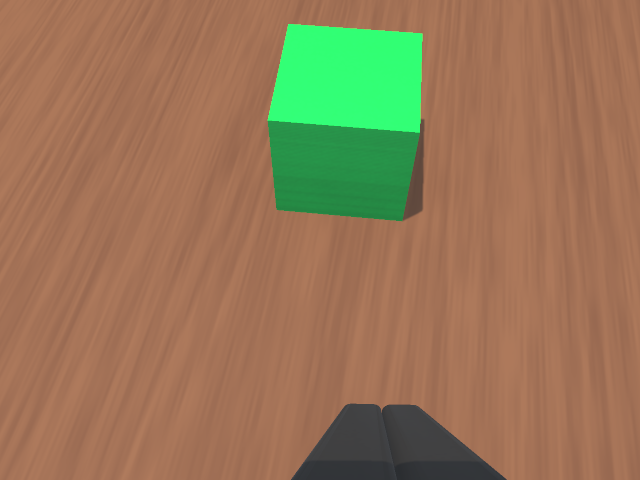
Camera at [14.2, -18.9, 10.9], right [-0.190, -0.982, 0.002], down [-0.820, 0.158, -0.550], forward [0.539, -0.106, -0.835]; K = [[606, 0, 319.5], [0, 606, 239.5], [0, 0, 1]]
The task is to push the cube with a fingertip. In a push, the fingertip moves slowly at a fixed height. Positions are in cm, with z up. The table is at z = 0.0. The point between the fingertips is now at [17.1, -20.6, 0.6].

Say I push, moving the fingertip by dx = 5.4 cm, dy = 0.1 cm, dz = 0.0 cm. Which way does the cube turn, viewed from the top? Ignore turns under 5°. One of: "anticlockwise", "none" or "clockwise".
clockwise
